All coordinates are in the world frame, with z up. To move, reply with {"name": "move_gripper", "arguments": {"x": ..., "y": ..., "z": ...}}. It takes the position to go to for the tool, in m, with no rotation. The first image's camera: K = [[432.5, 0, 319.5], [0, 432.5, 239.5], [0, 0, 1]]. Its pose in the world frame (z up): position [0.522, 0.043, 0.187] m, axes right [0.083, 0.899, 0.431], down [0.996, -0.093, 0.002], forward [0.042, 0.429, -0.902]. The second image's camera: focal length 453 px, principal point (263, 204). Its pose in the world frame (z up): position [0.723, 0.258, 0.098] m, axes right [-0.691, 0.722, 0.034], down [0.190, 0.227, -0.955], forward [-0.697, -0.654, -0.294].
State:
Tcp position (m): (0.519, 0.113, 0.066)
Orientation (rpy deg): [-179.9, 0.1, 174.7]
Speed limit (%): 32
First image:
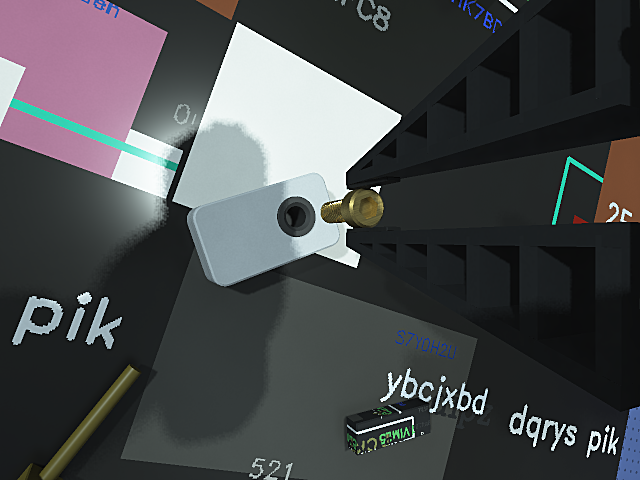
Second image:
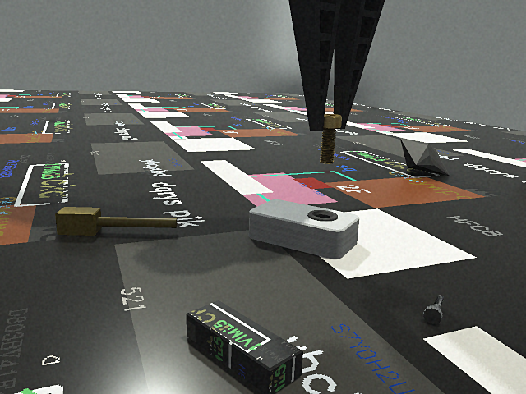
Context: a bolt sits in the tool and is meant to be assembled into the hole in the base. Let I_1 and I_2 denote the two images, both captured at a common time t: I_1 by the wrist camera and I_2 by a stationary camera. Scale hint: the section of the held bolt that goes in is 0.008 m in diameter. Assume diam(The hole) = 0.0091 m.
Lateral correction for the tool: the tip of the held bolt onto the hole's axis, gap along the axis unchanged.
{"name": "move_gripper", "arguments": {"x": 0.519, "y": 0.113, "z": 0.066}}
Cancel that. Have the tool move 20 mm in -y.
{"name": "move_gripper", "arguments": {"x": 0.519, "y": 0.093, "z": 0.066}}
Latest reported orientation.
[-179.9, 0.1, 174.7]
